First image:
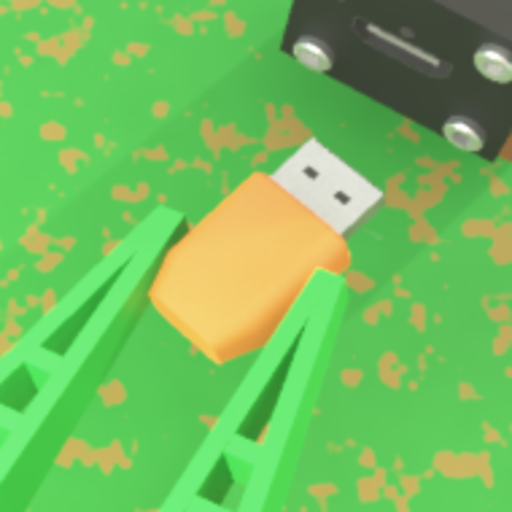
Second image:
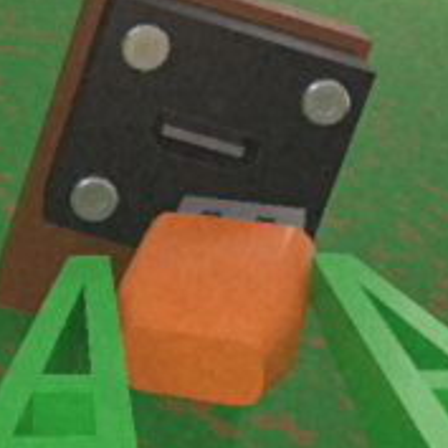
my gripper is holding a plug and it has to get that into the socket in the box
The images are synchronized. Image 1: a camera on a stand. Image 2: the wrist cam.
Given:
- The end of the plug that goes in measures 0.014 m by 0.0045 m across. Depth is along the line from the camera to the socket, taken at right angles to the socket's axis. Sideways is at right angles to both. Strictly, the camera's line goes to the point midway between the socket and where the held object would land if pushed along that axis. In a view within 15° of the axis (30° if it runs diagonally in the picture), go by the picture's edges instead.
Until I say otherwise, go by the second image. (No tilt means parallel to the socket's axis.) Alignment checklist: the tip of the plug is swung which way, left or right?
right

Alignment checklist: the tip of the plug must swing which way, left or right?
left

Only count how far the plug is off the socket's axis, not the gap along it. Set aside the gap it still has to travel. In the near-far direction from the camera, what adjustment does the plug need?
Move it nearer the camera.

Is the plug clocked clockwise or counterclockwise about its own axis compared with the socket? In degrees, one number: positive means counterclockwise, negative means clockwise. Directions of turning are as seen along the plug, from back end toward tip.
18

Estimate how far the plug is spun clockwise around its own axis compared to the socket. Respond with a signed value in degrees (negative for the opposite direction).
-18

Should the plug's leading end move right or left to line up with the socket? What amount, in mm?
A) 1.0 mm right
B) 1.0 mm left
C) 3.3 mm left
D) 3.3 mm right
B

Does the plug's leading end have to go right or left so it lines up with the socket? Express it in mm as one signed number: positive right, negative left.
-1.0
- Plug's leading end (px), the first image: (351, 172)
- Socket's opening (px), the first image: (400, 49)
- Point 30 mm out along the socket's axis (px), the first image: (299, 212)
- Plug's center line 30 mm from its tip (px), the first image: (195, 317)
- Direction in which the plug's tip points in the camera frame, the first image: [0.74, -0.66, 0.13]
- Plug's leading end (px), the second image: (244, 219)
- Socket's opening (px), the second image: (204, 143)
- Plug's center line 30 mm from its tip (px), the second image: (193, 353)
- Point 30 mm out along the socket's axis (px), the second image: (238, 230)
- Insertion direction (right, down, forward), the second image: [-0.02, -0.21, 0.98]
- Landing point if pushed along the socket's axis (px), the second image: (220, 162)
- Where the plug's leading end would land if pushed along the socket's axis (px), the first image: (416, 65)

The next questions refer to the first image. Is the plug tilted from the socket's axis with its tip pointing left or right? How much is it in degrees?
Right, 15°

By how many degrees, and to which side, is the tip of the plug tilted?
15° to the right
